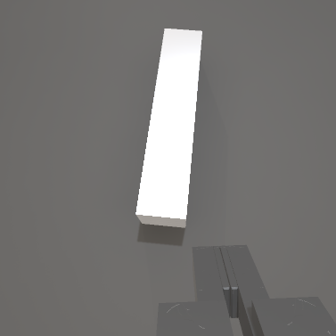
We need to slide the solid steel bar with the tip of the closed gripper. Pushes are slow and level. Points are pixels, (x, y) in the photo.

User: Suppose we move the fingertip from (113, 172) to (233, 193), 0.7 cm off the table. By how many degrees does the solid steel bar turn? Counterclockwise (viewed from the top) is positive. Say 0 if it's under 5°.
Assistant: 48
